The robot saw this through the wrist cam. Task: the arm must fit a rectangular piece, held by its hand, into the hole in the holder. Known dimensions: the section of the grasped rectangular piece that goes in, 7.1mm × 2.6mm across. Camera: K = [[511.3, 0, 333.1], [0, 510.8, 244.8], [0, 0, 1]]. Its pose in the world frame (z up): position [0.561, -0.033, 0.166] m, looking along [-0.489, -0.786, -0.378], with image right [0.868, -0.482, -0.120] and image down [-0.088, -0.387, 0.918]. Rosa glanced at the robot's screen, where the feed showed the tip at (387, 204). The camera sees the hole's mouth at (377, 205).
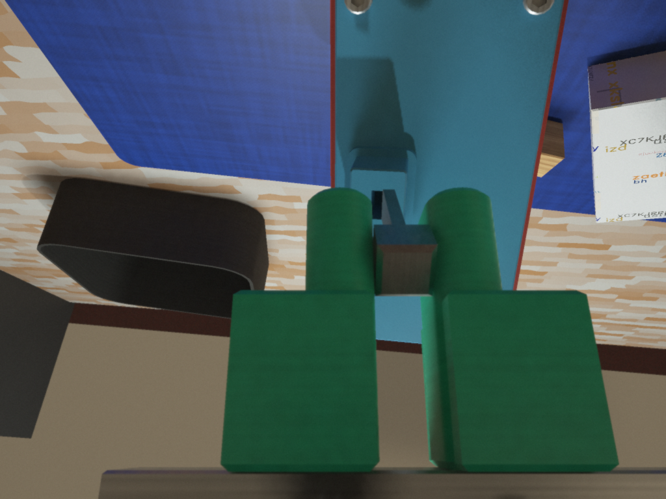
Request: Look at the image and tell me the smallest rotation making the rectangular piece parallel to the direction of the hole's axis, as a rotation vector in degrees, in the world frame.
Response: [-3, -6, 6]
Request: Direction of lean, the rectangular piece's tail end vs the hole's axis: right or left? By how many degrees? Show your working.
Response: Tip at (387, 204)
30 mm back along its center line: (404, 268)
If it were straight, that would be at (376, 266)
The difference has a component of 28.0 px right
At about 5.87 px/mm, that's 28.0 / 5.87 = 4.8 mm
Its tail end leans asin(4.8 / 30) = 9° that way, so its tip points left
Answer: right, 9 degrees
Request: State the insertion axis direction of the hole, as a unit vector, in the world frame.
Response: [-0.26, -0.61, -0.75]
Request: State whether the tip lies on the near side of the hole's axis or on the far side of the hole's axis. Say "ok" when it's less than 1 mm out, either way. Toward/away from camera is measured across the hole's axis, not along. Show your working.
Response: Tip at (387, 204), hole at (377, 205)
Gap along the axis ≈ 7.7 mm
Pushed straight in, it lands at (390, 192)
Its miss has a component of 14.7 px to the near side
Scale that way ≈ 3.93 px/mm
Offset = 14.7 / 3.93 = 3.7 mm
Answer: near side
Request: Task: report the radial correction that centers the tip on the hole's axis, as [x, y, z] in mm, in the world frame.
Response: [-3.7, -1.1, 2.2]
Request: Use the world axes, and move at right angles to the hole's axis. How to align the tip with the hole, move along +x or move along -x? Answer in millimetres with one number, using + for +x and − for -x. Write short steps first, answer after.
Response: Move right ≈ -2.4 mm, along [0.87, -0.49, 0.10]
Move to the far side ≈ 3.7 mm, along [-0.43, -0.62, 0.66]
x: -2.4 × 0.87 + 3.7 × -0.43 = -3.7 mm
Answer: -3.7
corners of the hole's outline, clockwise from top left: (371, 190), (383, 191), (382, 219), (370, 219)
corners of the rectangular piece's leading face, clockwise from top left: (382, 189), (394, 189), (392, 219), (381, 219)
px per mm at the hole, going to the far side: 3.9
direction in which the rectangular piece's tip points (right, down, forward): [0.00, -0.44, 0.90]
